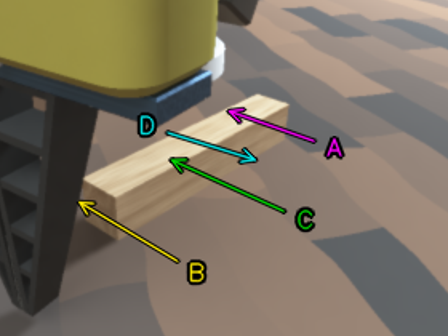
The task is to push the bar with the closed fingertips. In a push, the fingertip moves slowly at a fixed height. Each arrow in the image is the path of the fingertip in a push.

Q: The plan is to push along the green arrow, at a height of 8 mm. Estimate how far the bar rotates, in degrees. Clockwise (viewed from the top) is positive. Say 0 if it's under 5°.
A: 26
